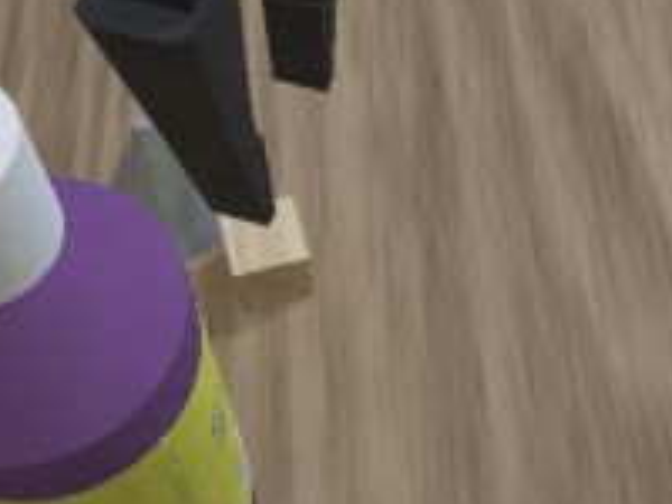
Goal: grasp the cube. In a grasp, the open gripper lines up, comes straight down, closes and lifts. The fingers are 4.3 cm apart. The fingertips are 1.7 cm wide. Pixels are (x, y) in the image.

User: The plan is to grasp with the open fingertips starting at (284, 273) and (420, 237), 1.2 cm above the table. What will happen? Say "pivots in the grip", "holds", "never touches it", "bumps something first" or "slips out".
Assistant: bumps something first
